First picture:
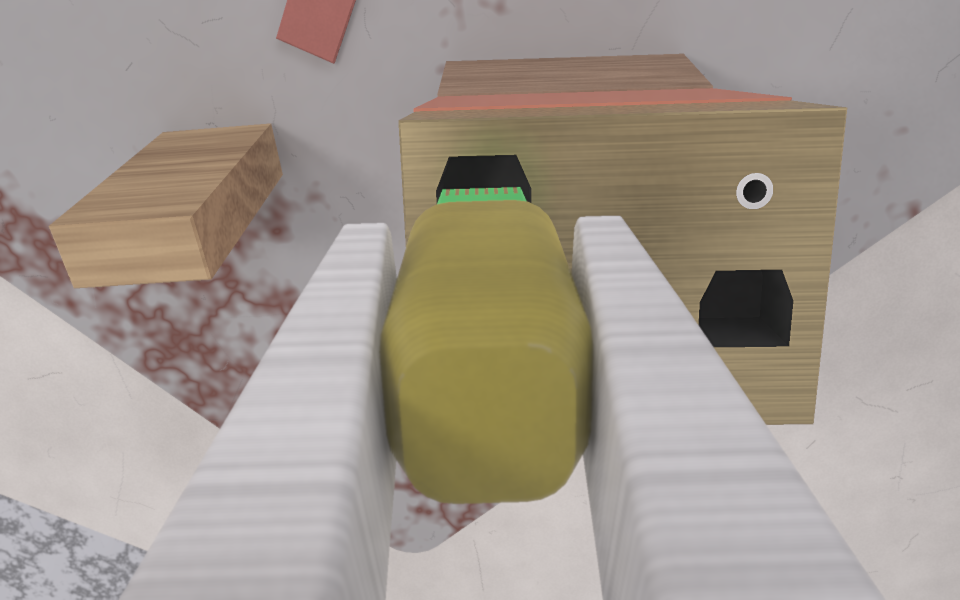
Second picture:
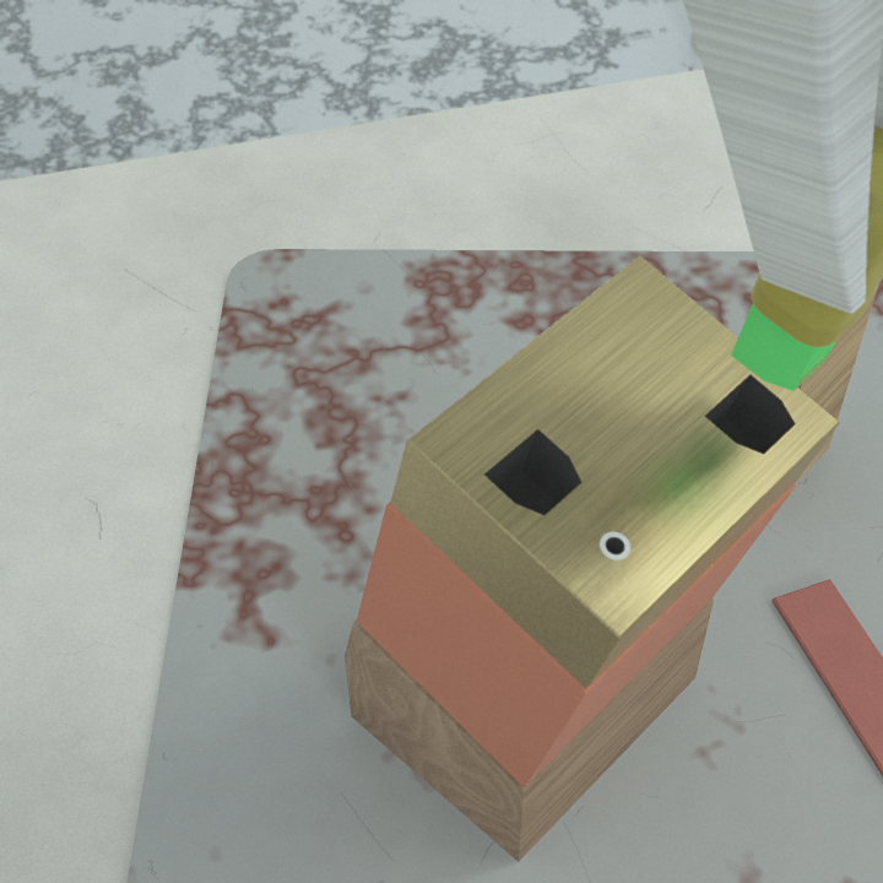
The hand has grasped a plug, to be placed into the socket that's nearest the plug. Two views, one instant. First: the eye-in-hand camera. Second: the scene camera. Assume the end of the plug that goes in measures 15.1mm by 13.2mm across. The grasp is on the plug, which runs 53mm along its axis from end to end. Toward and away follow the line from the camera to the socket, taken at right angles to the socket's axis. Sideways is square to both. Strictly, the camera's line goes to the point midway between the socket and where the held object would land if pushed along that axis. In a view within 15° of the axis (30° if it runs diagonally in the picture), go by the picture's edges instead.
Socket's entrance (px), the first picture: [483, 197]
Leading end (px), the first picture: [482, 234]
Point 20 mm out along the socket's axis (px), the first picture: [479, 221]
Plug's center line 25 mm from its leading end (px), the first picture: [484, 298]
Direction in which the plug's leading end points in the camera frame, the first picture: [0.00, -0.36, 0.93]
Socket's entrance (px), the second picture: [753, 416]
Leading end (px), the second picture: [781, 355]
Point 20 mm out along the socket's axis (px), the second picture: [789, 361]
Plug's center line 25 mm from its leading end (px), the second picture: [821, 271]
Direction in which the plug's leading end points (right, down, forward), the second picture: [-0.08, 0.53, 0.84]
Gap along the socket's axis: 20 mm
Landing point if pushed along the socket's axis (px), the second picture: [745, 412]
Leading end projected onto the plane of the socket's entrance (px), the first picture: [486, 208]
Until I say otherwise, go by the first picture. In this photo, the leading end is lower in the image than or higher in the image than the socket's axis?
Lower
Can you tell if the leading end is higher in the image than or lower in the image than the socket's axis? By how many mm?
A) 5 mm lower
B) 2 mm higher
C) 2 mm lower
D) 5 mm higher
C
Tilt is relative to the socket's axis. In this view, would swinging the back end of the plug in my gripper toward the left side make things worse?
No
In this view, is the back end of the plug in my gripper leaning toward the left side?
No
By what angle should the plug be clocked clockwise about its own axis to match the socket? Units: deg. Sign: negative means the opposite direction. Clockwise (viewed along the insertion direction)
0
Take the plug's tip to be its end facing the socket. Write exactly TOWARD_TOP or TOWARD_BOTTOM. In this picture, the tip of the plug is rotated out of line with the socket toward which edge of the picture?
TOWARD_TOP
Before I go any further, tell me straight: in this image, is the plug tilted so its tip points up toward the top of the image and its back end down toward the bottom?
Yes
